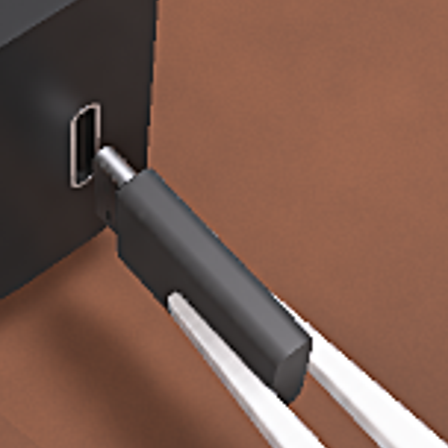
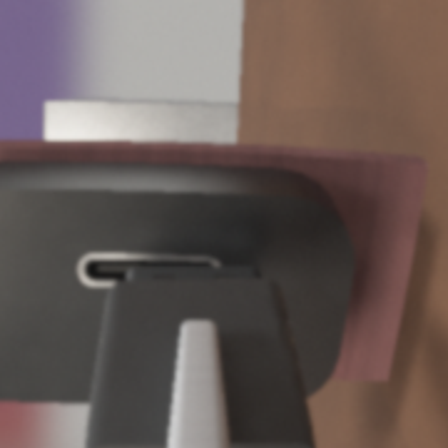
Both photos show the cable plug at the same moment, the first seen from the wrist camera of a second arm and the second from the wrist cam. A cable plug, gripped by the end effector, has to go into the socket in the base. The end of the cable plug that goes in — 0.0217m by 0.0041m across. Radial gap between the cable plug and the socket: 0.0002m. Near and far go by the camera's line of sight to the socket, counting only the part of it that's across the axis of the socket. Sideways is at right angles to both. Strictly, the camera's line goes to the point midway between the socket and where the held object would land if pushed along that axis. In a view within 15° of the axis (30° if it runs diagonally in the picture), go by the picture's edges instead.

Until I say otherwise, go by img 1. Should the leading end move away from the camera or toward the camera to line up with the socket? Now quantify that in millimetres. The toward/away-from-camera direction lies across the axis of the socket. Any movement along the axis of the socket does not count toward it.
7.1 mm toward
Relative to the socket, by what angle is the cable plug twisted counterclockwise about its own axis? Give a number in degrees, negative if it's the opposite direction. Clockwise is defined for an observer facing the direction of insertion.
3
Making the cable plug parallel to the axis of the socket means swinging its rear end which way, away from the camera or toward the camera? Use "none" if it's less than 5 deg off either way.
none
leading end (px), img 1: [103, 180]
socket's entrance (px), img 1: [85, 146]
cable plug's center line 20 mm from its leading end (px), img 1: [178, 261]
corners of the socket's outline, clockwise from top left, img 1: [74, 117], [95, 103], [95, 173], [75, 187]
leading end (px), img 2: [194, 276]
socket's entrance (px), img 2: [149, 271]
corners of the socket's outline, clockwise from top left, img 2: [83, 257], [216, 261], [215, 285], [84, 281]
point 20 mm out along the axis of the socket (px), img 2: [145, 333]
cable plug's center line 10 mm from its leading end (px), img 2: [195, 307]
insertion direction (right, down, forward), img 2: [-0.02, -0.56, 0.83]
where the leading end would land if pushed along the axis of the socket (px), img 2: [193, 267]
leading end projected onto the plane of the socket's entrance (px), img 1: [89, 166]
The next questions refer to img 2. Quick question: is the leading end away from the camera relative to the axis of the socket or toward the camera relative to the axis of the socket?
toward
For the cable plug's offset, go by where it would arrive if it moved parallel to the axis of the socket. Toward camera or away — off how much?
1.0 mm toward the camera.
